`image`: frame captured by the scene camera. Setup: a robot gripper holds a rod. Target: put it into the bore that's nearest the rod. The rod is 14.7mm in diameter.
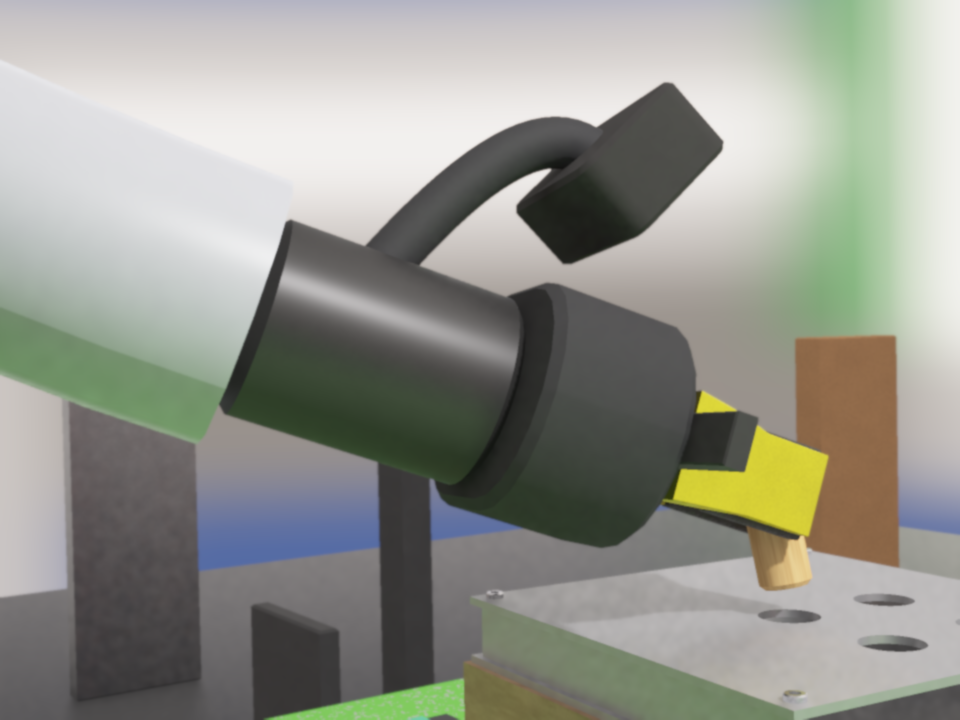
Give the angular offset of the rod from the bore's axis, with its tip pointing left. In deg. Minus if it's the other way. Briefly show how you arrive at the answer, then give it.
Tip at (786, 586)
10 mm back along its center line: (779, 550)
If it were straight, that would be at (786, 550)
The difference has a component of 7.0 px left
At about 3.72 px/mm, that's 7.0 / 3.72 = 1.9 mm
Its back end leans asin(1.9 / 10) = 11° that way, so its tip points right
Answer: -11
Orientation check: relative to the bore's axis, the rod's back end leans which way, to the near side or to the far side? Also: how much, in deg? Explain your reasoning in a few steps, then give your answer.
If it were straight, the rod would be seen about 79° from end-on
It's seen about 83° from end-on
Its back end leans 83 - 79 = 4° to the far side, so its tip points to the near side
Answer: far side, 4 deg
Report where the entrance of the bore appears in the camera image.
(789, 616)
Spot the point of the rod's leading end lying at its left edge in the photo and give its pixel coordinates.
(765, 590)
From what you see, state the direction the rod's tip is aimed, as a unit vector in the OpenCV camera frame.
[0.19, 0.98, -0.09]
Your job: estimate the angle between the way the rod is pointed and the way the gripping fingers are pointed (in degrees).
63 deg
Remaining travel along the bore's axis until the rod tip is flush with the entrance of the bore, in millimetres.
7.8 mm
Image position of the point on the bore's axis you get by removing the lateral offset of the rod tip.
(788, 587)
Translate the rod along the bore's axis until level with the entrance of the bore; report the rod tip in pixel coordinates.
(787, 614)
